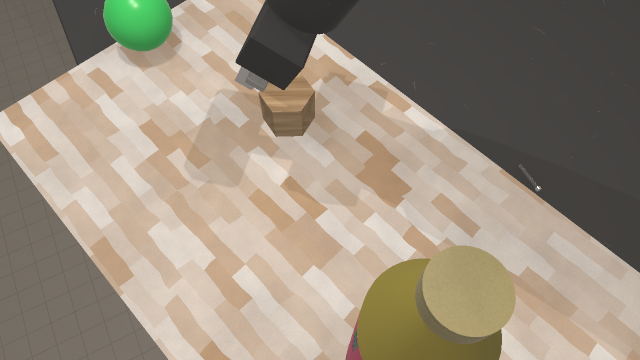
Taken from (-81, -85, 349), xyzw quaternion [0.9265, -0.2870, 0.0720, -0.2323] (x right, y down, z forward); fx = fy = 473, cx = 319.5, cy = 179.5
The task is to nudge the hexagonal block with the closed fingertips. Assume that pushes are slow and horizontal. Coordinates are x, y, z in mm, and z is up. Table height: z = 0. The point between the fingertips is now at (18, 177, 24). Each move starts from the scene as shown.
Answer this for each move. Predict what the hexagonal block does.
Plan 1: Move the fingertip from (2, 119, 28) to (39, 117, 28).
It slides, and turns counterclockwise by about 30° (seen from above).
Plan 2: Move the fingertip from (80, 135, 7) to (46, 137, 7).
It slides along with almost no turn.
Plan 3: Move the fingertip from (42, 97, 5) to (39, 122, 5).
It slides along with almost no turn.
